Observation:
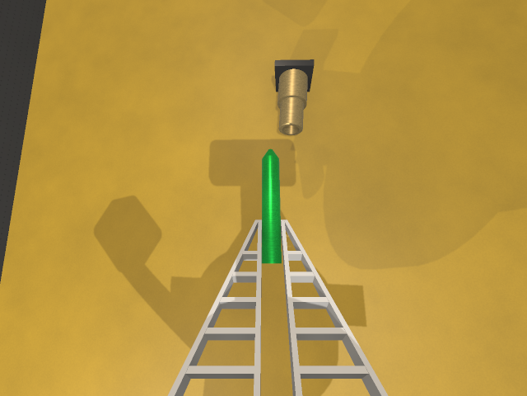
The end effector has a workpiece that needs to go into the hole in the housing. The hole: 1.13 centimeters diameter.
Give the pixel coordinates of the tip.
(270, 150)
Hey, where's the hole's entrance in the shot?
(290, 129)
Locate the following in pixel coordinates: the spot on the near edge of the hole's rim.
(291, 125)
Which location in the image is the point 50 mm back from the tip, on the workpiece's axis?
(271, 233)
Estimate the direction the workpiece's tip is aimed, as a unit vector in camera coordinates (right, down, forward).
[0.00, -0.96, 0.29]
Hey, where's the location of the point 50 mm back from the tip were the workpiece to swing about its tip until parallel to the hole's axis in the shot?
(264, 234)
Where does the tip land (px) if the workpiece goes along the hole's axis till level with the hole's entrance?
(272, 119)
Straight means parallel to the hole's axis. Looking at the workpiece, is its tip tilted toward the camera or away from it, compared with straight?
away
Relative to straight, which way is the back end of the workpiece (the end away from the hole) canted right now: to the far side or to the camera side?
Camera side
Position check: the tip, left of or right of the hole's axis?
left
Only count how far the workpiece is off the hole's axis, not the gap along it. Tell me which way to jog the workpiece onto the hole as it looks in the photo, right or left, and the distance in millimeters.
Right, 12 millimeters
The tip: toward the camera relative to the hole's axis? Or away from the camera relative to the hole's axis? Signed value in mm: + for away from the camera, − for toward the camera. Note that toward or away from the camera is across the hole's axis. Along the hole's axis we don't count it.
-12
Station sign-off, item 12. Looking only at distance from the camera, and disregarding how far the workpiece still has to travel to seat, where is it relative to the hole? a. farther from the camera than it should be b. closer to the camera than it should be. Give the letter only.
b
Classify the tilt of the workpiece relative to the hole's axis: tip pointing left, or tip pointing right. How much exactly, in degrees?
left, 4°
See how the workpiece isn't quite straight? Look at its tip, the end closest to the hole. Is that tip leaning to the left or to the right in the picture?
Left
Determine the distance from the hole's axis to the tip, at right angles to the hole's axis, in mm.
17 mm
